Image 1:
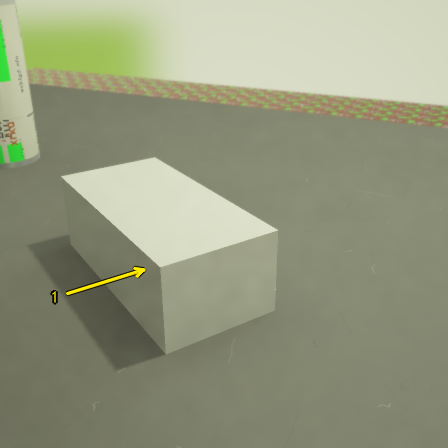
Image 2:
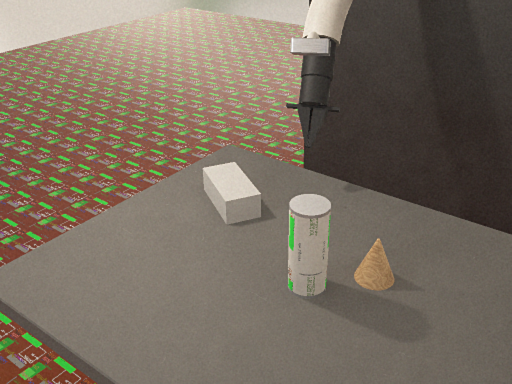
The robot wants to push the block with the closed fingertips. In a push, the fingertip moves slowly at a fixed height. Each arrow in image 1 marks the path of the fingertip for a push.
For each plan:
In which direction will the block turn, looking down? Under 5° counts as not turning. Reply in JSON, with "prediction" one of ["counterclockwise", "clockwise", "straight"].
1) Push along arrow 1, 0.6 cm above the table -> {"prediction": "straight"}
